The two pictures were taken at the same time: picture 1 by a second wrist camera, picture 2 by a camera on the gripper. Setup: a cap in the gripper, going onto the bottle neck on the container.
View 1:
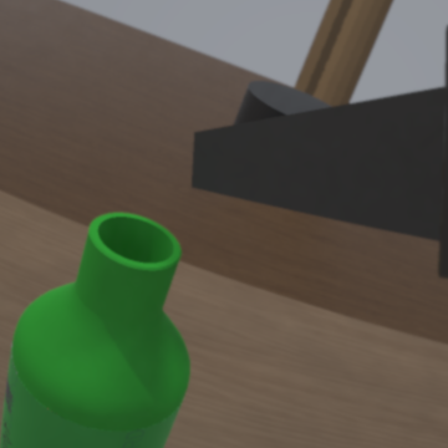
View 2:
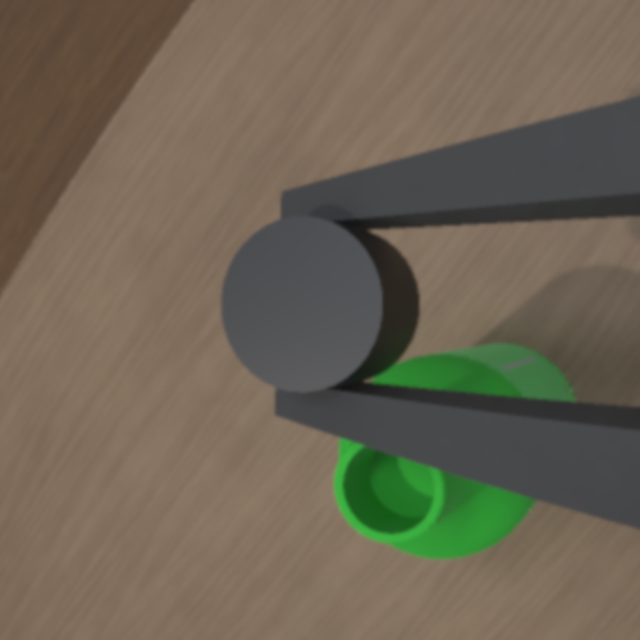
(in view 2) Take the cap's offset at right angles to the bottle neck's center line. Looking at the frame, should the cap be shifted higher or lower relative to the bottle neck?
Lower
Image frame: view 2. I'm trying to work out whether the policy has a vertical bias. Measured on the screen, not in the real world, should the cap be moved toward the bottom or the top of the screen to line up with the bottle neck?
Bottom
